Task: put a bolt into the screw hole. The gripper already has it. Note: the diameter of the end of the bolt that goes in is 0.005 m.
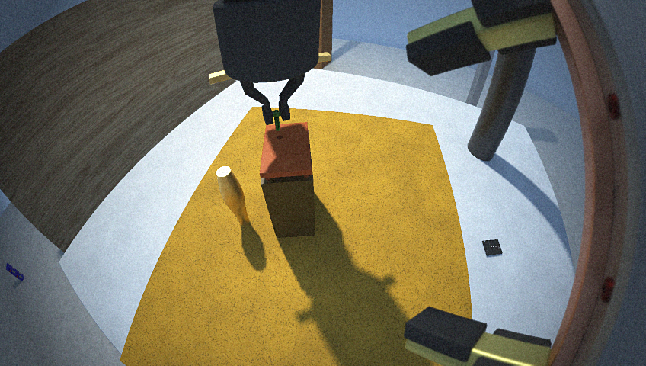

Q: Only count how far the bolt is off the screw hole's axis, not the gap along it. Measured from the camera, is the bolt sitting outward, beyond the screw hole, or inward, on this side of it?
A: Outward
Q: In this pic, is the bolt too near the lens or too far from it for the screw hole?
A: Too far
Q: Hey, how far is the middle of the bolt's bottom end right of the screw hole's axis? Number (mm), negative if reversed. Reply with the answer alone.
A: -1
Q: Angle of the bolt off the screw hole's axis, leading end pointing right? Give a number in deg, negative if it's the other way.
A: 0.0
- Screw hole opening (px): (279, 136)
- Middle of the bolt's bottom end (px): (278, 129)
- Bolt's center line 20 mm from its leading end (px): (276, 113)
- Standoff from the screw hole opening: 7 mm
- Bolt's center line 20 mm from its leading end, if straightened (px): (276, 113)
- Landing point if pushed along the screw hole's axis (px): (278, 135)
